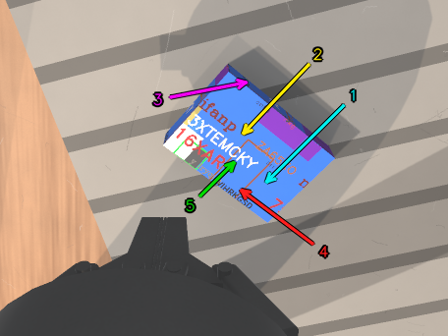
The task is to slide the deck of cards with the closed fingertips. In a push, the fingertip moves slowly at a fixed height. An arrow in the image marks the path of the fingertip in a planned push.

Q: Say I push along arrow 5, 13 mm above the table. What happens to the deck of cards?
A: It slides along with almost no turn.
